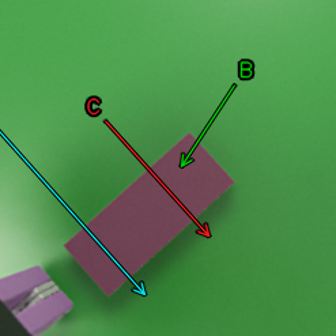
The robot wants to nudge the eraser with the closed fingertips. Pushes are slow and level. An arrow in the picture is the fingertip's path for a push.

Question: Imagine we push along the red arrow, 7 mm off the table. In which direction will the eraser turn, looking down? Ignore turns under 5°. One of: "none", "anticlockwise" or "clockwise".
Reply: clockwise
